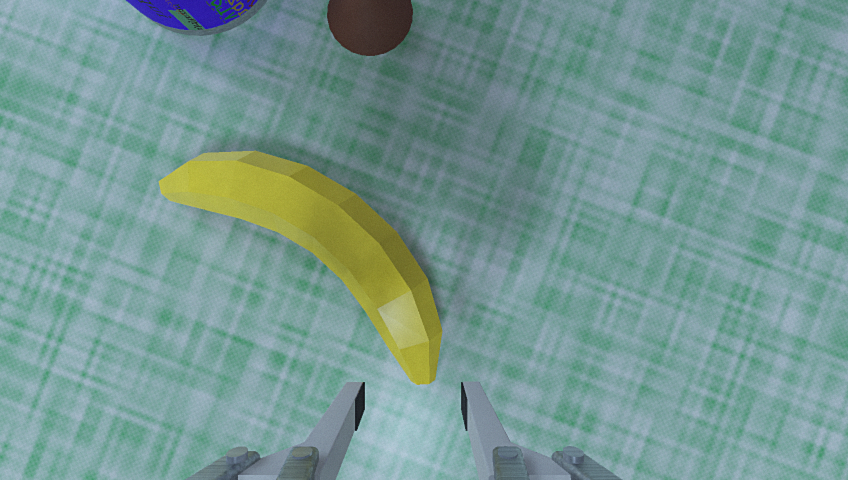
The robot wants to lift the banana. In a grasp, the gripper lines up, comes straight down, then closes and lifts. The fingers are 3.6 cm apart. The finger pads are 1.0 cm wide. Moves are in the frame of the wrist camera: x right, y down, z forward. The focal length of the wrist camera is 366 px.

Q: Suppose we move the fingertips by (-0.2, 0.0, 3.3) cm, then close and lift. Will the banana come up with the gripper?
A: No

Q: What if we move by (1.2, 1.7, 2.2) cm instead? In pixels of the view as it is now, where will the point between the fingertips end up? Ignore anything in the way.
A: (440, 412)

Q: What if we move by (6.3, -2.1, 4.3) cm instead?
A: (542, 315)

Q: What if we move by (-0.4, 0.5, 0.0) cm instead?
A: (403, 408)

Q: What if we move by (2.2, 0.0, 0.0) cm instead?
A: (470, 395)
